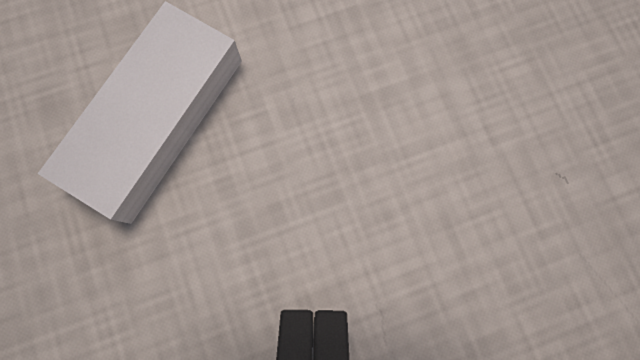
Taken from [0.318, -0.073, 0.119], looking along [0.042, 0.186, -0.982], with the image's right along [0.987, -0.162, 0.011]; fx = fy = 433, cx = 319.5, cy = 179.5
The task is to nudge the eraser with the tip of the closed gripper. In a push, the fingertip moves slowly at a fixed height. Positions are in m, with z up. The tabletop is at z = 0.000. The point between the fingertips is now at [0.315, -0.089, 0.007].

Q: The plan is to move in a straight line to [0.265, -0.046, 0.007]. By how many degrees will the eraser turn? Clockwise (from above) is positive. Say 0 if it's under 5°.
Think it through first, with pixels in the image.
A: The push goes from [313, 332] to [100, 193].
In the image, it goes mostly left.
The center of mass is at [148, 112].
The push's line passes below the center of mass.
Pushing left, below the center of mass, turns it clockwise.
Answer: 24
